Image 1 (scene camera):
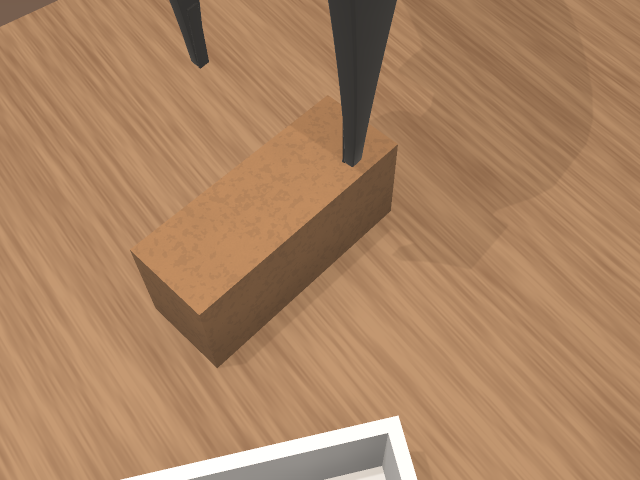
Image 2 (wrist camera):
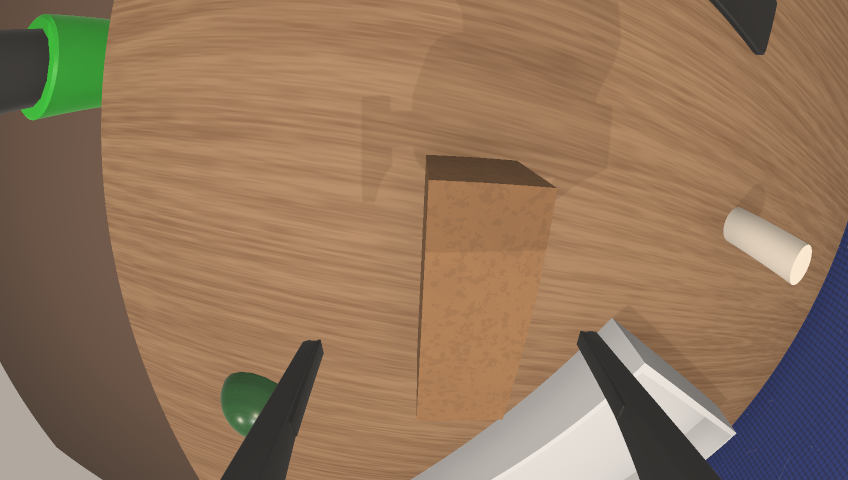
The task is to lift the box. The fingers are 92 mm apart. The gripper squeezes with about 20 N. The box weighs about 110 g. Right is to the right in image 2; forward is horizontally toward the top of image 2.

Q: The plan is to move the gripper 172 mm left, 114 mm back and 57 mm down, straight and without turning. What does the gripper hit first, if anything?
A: Nothing

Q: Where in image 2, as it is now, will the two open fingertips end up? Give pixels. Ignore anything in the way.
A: [168, 388] and [262, 406]

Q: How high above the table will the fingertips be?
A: 40 mm
